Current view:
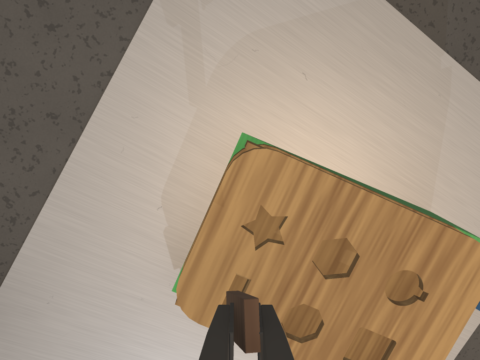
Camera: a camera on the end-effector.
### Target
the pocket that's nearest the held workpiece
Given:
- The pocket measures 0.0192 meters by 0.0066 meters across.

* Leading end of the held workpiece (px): [232, 312]
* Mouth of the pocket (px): [234, 295]
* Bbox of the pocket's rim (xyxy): [219, 275, 249, 315]
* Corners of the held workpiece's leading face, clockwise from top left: [226, 291], [238, 290], [239, 333], [227, 334]
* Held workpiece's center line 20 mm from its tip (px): [241, 318]
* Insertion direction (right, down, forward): [0.00, -0.18, 0.98]
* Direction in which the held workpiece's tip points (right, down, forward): [-0.19, 0.18, 0.97]
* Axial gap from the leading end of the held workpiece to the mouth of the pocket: 1.5 cm
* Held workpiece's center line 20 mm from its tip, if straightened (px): [231, 337]
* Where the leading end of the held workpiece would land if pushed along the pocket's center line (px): [233, 297]

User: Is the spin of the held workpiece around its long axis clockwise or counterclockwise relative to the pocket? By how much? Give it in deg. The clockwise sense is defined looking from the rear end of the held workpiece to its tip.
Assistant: Counterclockwise, 24 degrees

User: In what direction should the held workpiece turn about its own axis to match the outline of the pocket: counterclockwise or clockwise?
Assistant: Clockwise

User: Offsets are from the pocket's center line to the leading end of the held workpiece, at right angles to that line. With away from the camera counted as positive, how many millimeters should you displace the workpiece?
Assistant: -1 mm

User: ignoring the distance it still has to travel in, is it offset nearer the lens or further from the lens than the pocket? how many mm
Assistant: further from the lens, 1 mm

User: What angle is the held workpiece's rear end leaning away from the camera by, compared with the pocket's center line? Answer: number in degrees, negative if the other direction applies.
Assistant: -21

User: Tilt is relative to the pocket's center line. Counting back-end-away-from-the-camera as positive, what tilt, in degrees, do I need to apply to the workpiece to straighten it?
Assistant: 21 degrees

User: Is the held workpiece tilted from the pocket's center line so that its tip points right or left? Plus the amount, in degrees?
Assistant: Left, 10 degrees
